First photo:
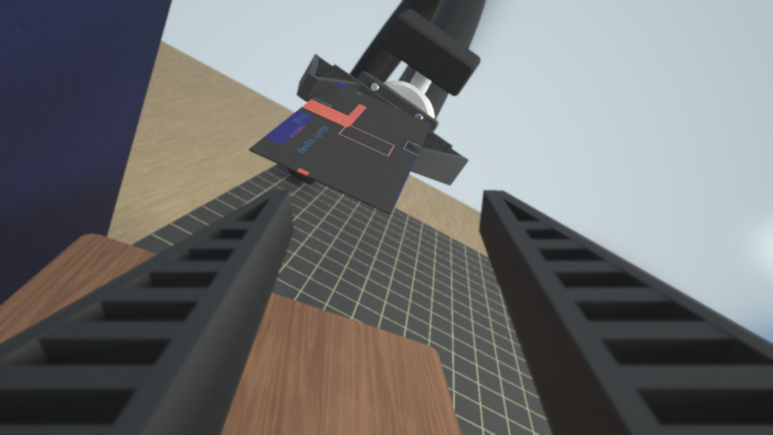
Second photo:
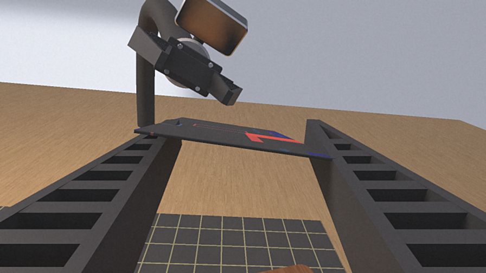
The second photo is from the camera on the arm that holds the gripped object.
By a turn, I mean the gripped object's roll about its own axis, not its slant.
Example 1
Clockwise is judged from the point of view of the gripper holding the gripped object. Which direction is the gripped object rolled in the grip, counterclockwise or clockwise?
Clockwise
